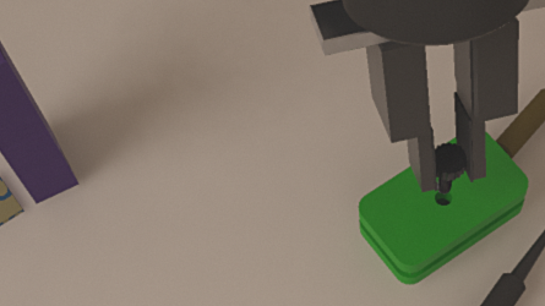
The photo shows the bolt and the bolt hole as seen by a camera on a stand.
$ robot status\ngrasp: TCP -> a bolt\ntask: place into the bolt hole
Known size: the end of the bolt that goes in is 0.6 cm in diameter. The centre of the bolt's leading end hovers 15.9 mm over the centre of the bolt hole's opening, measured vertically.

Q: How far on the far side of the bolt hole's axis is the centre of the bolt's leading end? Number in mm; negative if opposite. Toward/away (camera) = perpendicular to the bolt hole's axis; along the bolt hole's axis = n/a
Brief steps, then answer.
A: Leading end at [444, 187], bolt hole at [443, 197]
Gap along the axis ≈ 15.9 mm
Pushed straight in, it lands at [441, 206]
Its miss has a component of 8.3 px towards the camera
Scale that way ≈ 2.07 px/mm
Offset = 8.3 / 2.07 = 4.0 mm
Final answer: -4.0
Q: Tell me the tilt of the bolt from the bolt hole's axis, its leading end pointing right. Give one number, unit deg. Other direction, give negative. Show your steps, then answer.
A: Leading end at [444, 187]
20 mm back along its center line: [448, 162]
If it were straight, that would be at [446, 163]
The difference has a component of 1.4 px right
At about 2.55 px/mm, that's 1.4 / 2.55 = 0.5 mm
Its upper end leans asin(0.5 / 20) = 1° that way, so its leading end points left
Final answer: -1
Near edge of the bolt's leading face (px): [443, 194]
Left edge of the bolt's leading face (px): [437, 187]
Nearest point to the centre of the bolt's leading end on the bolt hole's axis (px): [445, 179]
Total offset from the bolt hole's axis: 4.0 mm
